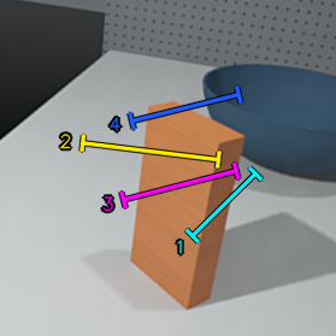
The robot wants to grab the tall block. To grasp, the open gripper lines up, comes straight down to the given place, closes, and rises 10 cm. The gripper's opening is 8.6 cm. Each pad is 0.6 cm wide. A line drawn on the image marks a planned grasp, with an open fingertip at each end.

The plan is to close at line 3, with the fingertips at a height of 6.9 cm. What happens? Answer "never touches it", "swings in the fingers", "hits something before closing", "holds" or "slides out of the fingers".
holds
